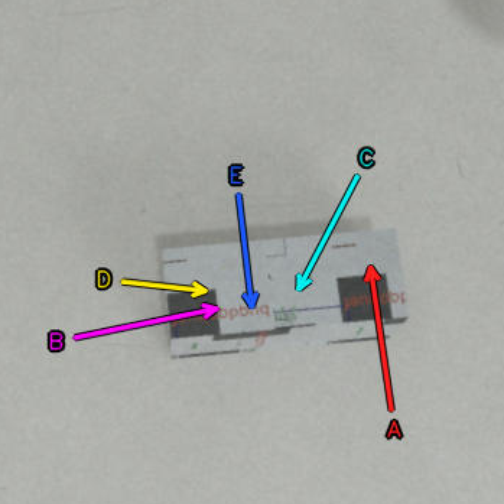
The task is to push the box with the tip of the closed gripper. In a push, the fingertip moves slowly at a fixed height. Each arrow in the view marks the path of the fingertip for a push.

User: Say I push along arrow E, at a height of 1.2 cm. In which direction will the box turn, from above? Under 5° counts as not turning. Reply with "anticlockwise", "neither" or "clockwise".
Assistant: anticlockwise
